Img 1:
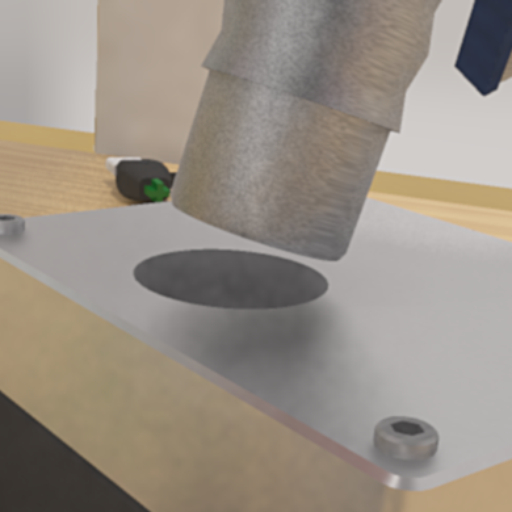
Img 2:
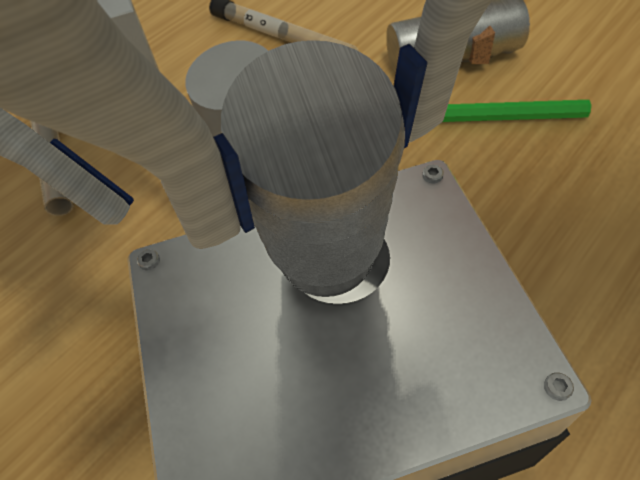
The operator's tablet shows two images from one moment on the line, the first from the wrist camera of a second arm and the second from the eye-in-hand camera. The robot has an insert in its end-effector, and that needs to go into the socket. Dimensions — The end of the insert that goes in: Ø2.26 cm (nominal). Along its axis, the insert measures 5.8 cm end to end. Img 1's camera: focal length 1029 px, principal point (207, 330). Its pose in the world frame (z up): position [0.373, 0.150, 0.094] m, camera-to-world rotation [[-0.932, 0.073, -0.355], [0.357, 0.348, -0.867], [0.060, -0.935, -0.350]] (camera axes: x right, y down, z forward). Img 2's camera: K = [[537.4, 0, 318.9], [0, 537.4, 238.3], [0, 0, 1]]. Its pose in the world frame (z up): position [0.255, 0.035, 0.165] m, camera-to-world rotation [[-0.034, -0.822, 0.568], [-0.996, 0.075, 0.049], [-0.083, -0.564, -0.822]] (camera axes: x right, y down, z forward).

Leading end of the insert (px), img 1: (255, 230)
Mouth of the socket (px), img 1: (230, 276)
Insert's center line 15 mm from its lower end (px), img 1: (296, 111)
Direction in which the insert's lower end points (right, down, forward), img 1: [-0.31, 0.93, 0.21]
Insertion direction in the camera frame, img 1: [-0.06, 0.93, 0.35]
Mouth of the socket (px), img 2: (338, 257)
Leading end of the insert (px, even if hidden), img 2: (326, 249)
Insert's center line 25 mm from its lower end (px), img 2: (321, 210)
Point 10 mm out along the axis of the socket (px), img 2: (336, 234)
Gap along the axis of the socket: 6.6 mm
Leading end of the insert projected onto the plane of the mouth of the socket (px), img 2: (328, 264)
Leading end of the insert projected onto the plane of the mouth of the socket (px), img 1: (251, 282)

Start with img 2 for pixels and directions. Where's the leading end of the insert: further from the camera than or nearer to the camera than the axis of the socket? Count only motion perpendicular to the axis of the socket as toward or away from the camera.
Nearer

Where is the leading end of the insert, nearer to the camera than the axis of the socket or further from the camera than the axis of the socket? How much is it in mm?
1.5 mm nearer

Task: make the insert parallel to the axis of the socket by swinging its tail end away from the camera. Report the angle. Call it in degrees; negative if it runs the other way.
16

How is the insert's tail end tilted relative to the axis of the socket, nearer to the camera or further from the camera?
Nearer

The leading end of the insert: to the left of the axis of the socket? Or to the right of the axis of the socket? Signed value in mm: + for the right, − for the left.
-2.8
